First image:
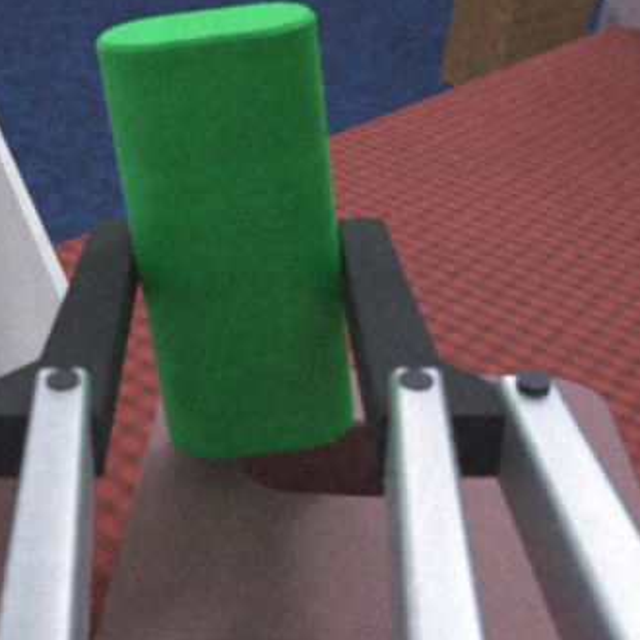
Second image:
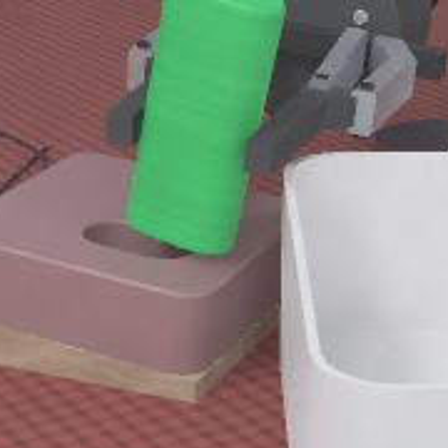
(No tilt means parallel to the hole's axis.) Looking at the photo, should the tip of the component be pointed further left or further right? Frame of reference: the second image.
It should be pointed further right.
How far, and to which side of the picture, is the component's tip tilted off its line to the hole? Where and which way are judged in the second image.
6° to the left
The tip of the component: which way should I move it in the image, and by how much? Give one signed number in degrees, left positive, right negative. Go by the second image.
-6°
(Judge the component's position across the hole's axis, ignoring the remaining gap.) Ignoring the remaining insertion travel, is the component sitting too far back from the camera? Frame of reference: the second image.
No.
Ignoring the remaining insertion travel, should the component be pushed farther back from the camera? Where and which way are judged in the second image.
Yes.
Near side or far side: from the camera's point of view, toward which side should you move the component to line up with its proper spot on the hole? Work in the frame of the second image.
Far side
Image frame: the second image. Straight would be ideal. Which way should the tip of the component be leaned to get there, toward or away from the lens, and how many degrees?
Toward the lens, 4°
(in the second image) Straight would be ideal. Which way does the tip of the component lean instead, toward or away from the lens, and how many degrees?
Away from the lens, 4°
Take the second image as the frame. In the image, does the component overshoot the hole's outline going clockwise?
No.
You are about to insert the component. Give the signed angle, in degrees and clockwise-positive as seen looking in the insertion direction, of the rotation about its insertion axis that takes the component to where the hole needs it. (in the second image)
+5°
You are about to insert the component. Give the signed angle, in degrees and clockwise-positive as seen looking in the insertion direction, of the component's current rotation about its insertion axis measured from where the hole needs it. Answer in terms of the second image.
-5°
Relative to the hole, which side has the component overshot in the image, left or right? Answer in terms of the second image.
Right
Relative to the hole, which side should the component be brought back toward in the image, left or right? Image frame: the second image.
Left
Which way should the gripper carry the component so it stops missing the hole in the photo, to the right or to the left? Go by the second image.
It should carry it to the left.
